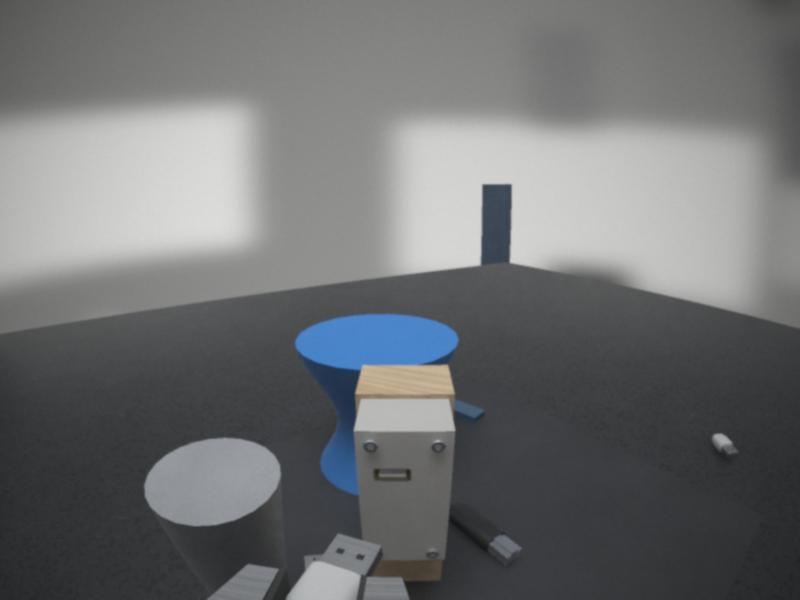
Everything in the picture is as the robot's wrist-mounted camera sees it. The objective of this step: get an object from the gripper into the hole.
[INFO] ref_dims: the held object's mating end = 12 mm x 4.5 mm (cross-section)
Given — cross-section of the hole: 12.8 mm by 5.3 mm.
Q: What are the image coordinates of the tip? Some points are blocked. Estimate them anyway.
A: (360, 544)
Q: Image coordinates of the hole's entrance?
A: (392, 474)
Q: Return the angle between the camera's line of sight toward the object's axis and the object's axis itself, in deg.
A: 53°
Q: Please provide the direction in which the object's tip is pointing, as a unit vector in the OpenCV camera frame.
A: [0.33, -0.21, 0.92]
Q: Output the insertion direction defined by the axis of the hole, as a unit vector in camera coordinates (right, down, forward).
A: [0.02, -0.25, 0.97]
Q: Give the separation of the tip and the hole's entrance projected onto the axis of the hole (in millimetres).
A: 45 mm
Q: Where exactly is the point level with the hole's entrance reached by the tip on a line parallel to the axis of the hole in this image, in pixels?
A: (373, 447)
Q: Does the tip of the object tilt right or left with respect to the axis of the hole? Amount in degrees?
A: right, 18°
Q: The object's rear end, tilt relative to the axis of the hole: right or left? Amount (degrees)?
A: left, 18°
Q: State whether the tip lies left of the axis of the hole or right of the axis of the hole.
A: left
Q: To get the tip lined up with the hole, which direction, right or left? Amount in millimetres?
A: right, 8 mm
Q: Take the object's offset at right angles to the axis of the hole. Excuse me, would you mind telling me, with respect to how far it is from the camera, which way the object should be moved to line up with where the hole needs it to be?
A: Farther from the camera
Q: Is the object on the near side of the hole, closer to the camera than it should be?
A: Yes
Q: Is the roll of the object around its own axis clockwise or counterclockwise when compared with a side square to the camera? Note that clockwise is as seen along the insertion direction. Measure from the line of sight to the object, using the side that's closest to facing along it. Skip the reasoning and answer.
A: counterclockwise
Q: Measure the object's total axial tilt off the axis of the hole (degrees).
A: 18°
